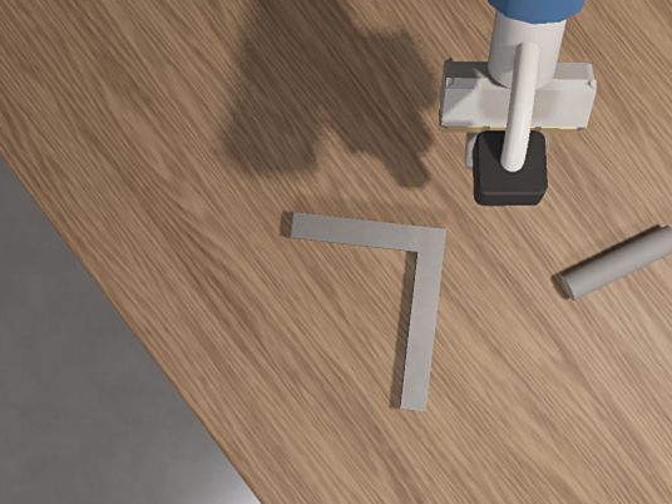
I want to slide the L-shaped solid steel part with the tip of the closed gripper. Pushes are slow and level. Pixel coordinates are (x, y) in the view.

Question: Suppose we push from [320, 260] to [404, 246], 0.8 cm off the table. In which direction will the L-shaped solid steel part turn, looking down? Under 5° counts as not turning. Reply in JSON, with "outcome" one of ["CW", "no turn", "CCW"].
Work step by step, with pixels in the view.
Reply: In the view, it goes mostly right.
The center of mass is at [395, 283].
The push's line passes above the center of mass.
Pushing right, above the center of mass, turns it clockwise.
Answer: {"outcome": "CW"}
